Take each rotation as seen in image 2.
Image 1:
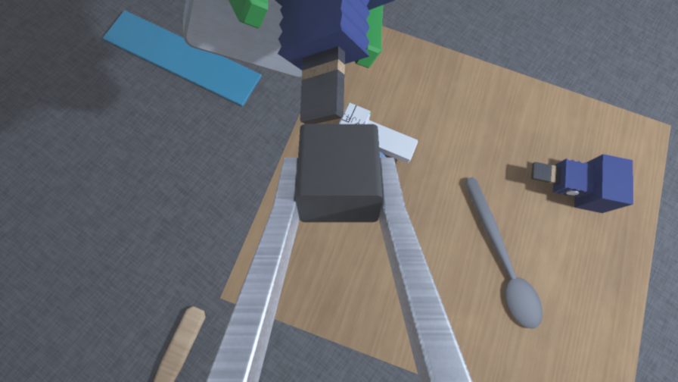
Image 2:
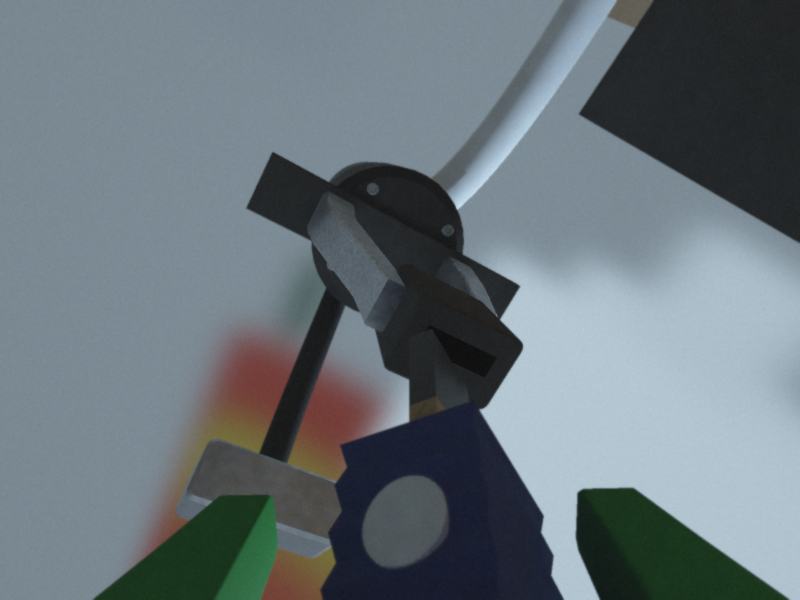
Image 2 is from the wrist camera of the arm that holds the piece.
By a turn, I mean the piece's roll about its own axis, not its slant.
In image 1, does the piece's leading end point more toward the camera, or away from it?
Toward
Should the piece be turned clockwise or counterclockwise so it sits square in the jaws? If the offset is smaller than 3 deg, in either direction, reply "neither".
Clockwise
